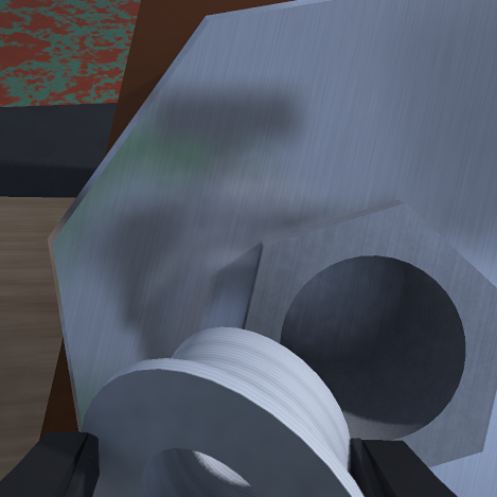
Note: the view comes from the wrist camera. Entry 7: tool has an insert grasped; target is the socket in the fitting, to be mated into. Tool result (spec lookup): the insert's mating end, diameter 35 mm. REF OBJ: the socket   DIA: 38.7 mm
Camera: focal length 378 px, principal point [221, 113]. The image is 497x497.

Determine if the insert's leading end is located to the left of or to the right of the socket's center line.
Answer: Left
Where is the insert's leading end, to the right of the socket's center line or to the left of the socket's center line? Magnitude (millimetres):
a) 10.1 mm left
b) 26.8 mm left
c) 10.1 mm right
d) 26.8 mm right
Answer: b
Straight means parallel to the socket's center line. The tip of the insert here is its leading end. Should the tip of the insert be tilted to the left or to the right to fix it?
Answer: The tip should be tilted to the left.
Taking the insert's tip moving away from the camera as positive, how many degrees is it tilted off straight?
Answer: -2°
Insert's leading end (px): [250, 416]
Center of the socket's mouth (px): [372, 348]
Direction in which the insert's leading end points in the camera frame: [0.39, -0.15, 0.91]
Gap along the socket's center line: 9.8 mm
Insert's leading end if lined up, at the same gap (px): [393, 381]
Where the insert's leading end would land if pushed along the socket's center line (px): [247, 379]
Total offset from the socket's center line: 26.9 mm
